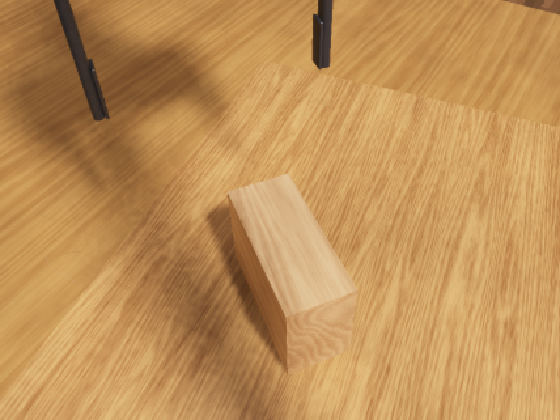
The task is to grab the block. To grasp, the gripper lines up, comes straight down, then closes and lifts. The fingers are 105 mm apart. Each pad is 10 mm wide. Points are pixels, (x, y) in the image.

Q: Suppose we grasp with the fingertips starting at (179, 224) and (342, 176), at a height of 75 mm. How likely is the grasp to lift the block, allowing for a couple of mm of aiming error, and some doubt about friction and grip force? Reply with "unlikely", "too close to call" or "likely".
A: unlikely
